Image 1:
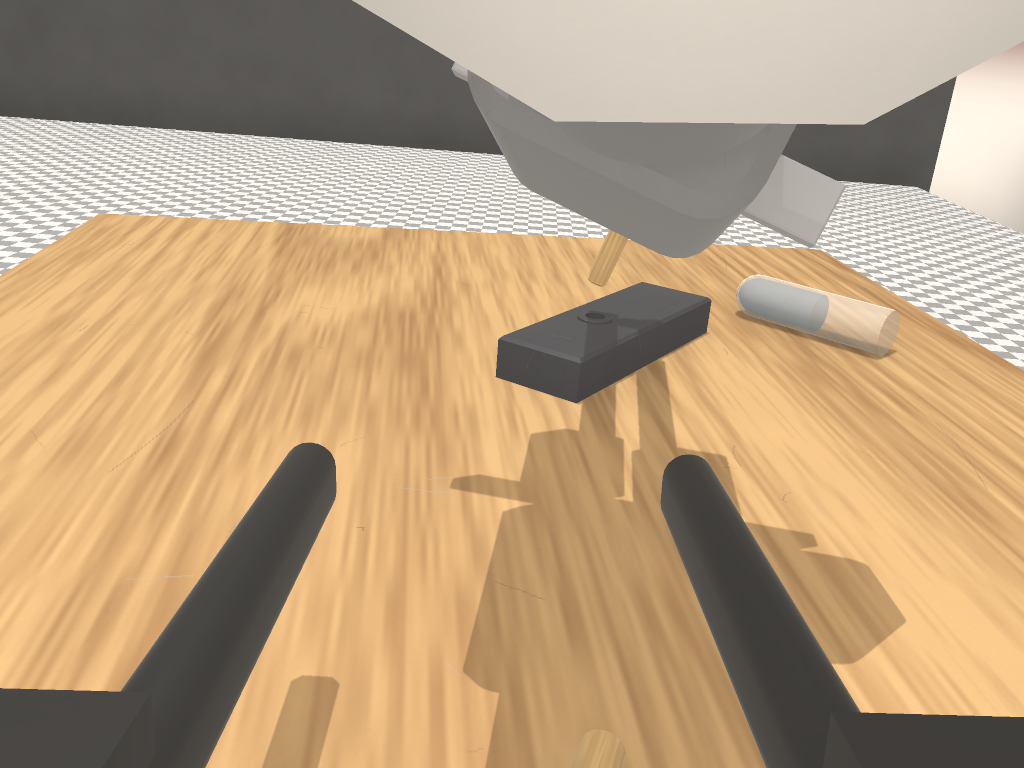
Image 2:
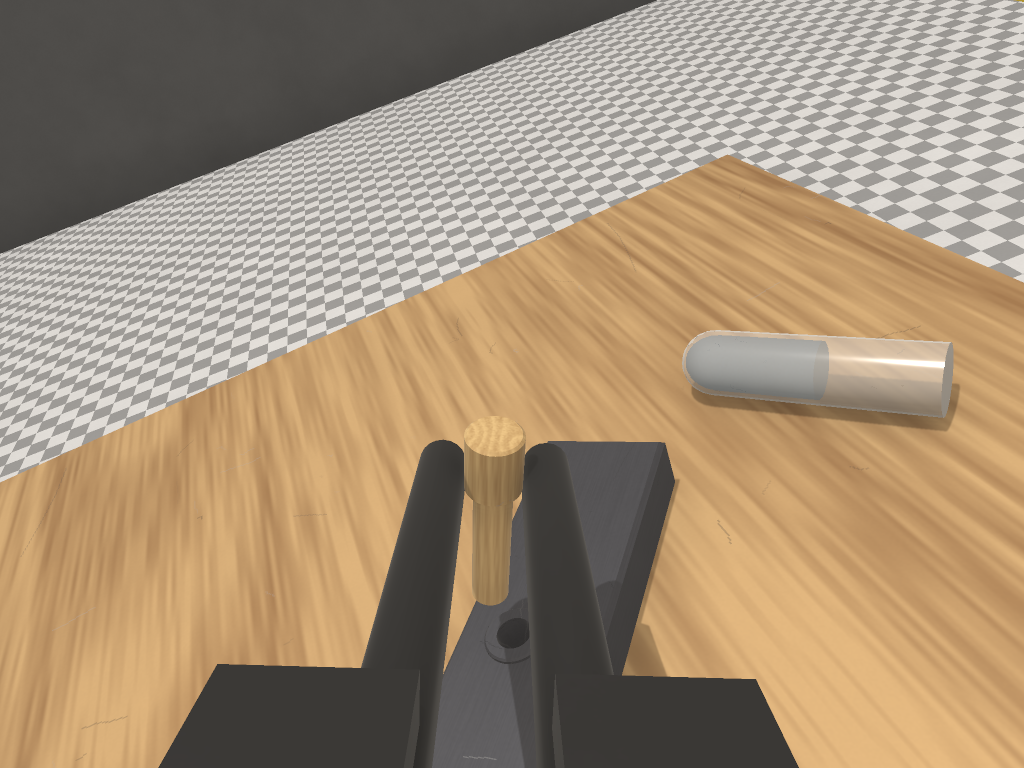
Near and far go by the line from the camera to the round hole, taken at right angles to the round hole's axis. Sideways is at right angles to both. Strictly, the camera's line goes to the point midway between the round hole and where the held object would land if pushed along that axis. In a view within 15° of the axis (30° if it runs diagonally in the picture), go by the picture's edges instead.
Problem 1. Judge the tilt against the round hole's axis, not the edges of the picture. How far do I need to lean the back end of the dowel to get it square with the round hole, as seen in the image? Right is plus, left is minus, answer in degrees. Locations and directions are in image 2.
-17°

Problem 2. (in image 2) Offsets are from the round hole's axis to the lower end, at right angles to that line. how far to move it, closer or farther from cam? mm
closer, 1 mm

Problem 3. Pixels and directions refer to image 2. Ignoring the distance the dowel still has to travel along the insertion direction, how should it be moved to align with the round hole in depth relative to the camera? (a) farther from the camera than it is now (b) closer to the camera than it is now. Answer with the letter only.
b

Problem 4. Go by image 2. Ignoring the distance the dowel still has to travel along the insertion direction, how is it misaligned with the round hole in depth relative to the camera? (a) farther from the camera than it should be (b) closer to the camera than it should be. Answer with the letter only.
a

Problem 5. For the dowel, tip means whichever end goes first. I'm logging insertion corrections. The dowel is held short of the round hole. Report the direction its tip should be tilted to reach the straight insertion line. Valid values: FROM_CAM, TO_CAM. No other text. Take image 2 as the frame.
TO_CAM

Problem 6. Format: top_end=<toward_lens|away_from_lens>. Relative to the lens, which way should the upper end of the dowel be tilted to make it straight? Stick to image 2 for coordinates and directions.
top_end=away_from_lens

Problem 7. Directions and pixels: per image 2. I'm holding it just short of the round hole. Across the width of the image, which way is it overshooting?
To the left.

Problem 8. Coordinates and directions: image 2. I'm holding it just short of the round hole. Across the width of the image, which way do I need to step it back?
To the right.

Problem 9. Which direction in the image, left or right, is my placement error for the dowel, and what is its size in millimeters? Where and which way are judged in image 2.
Left, 1 mm
